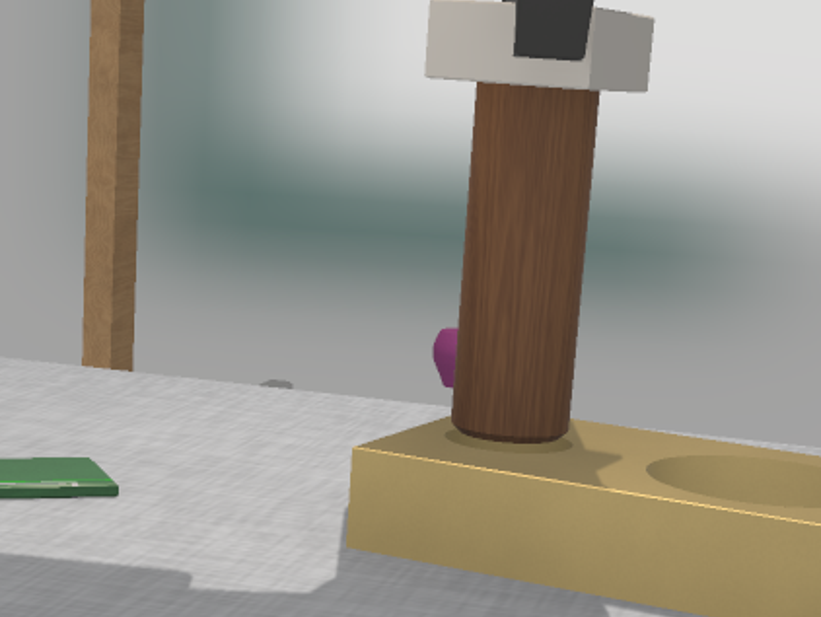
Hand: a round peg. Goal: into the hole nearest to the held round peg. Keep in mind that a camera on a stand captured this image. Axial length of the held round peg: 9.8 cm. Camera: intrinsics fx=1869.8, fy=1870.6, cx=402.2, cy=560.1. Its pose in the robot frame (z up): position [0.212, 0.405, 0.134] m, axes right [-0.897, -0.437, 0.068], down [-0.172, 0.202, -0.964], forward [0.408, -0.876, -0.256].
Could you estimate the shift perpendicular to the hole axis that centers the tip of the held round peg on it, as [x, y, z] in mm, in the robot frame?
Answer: [0.0, 0.0, 0.0]
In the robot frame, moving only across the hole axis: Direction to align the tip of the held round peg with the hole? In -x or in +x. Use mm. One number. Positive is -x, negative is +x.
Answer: 0.0
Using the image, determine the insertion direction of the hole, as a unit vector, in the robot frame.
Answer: [0.00, 0.00, -1.00]
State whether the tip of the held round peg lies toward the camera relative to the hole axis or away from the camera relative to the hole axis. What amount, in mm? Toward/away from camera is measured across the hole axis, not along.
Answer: Can't tell exactly from this view: probably between 4.0 mm toward and 7.0 mm away. A closer look or another angle would help.
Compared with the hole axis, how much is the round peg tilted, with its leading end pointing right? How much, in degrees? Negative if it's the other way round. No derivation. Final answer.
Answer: 0
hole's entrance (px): (508, 439)
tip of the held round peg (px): (508, 433)
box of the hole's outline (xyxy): [444, 427, 572, 453]
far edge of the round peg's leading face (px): (509, 424)
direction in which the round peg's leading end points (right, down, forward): [-0.07, 0.96, 0.26]
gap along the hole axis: 1.6 mm
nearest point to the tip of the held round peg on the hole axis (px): (509, 433)
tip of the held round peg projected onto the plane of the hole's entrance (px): (508, 439)
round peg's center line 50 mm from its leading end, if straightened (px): (526, 222)
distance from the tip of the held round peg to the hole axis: 0.0 mm
